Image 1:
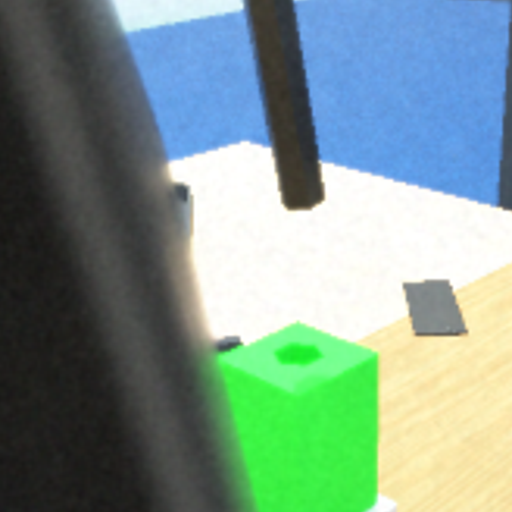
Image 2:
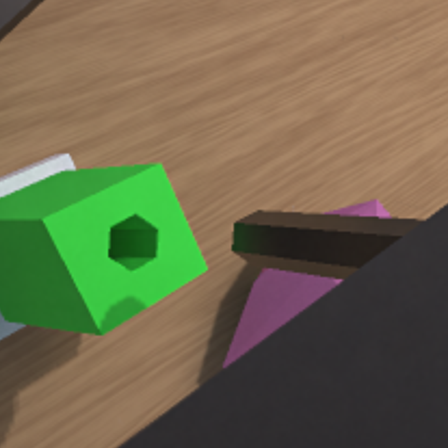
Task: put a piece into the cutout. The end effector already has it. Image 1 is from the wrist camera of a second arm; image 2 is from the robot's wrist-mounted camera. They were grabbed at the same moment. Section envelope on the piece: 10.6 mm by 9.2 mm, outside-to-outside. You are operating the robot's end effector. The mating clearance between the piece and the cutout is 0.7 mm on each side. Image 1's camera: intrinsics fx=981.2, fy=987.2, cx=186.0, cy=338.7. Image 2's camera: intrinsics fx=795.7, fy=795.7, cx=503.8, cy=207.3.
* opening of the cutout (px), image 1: (298, 353)
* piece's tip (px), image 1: (303, 202)
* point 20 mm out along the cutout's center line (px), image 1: (295, 275)
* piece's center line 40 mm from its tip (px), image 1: (271, 22)
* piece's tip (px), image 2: (255, 238)
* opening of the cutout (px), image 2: (134, 243)
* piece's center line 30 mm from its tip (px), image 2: (346, 247)
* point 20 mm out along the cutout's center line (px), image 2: (189, 244)
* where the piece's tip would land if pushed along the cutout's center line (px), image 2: (146, 236)
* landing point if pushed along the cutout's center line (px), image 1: (306, 349)
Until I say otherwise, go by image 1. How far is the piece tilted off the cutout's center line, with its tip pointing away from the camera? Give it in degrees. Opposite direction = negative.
5
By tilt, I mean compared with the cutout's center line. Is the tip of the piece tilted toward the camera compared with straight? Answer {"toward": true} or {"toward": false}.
{"toward": false}
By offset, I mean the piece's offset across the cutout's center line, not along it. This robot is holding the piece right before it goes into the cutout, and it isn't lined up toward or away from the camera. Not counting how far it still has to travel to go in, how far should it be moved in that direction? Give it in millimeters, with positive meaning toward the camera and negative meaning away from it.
+2.2 mm
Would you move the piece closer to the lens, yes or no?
Yes
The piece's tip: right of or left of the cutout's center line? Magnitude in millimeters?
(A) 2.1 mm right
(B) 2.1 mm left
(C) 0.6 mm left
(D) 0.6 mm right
A
